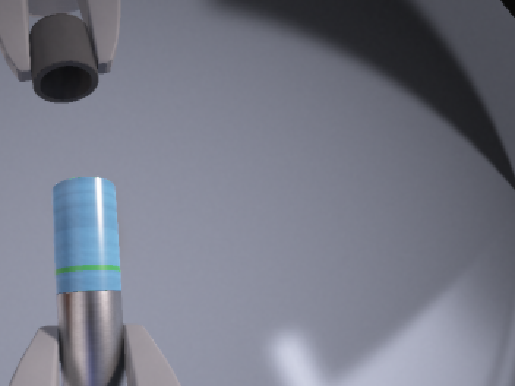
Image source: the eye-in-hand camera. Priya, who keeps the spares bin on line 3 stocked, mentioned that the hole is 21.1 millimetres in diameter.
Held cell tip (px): x=83, y=188
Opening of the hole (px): x=66, y=83
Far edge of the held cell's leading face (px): x=85, y=198
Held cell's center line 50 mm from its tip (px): x=92, y=359
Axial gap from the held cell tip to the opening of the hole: 59 mm
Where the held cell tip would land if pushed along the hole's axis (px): x=63, y=58

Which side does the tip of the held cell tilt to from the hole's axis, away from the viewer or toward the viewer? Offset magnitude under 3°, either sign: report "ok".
Toward

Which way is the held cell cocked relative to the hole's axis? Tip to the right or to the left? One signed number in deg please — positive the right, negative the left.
5

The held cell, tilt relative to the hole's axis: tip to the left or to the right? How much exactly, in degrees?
Right, 5°

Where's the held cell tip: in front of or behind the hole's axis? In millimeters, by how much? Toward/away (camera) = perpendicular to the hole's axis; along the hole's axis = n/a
In front, 15 mm

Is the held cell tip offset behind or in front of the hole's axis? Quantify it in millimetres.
In front, 15 mm
